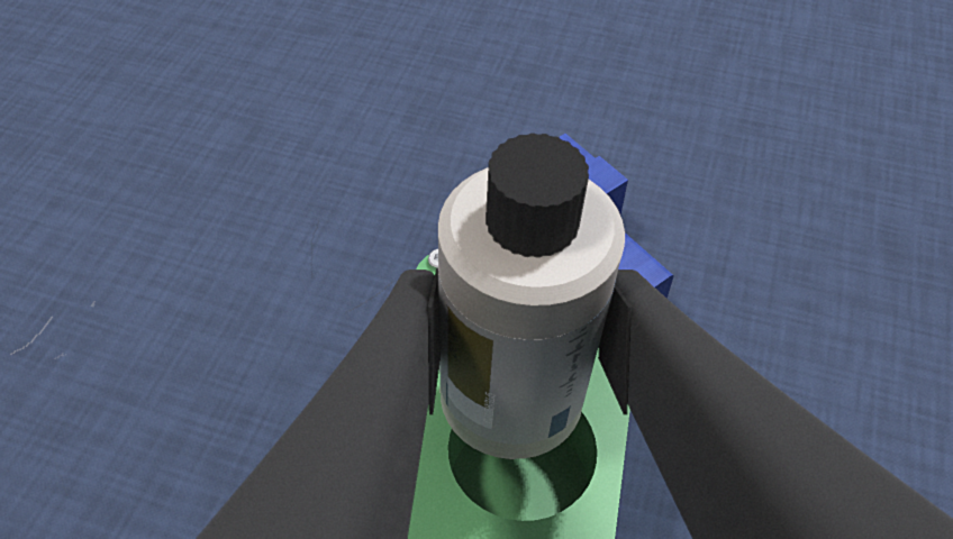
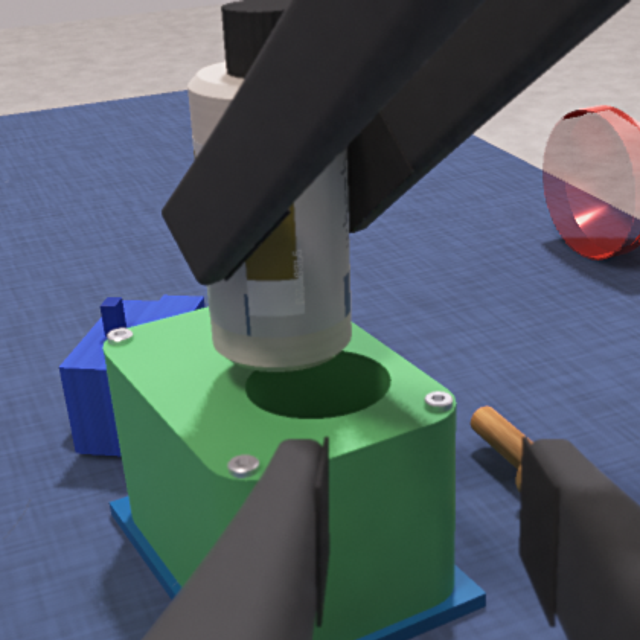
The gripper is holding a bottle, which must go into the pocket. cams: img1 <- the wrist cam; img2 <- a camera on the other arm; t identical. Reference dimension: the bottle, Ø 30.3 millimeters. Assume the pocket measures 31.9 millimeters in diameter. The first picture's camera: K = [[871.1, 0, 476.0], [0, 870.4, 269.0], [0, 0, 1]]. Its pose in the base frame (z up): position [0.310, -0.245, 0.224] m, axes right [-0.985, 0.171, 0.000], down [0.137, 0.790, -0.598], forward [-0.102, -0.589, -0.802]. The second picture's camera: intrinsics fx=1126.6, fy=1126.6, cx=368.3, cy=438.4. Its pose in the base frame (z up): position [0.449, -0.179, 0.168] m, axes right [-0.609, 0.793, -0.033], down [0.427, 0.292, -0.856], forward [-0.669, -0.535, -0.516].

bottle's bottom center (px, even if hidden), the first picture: (511, 397)
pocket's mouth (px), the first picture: (522, 448)
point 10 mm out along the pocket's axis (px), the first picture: (524, 427)
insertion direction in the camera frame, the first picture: [0.00, 0.60, 0.80]
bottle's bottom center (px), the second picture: (282, 345)
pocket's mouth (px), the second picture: (318, 382)
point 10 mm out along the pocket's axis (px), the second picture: (315, 341)
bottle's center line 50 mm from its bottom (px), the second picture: (268, 113)
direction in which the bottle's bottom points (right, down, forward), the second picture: [0.02, 0.87, 0.49]
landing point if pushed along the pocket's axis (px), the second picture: (285, 373)
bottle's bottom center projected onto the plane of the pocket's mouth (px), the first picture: (510, 412)
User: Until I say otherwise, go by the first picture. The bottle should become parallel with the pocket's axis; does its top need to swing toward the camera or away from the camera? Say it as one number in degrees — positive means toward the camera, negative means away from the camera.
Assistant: +0.7
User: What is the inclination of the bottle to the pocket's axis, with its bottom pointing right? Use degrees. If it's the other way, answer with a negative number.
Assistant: -1.5
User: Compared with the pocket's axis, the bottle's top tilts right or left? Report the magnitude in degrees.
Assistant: right, 1.5°
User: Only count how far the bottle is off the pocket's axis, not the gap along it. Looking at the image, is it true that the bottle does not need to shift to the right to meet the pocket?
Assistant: No
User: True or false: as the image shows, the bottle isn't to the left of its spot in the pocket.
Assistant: False
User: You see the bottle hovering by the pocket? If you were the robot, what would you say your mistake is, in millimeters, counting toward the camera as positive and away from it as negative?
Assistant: -8 mm
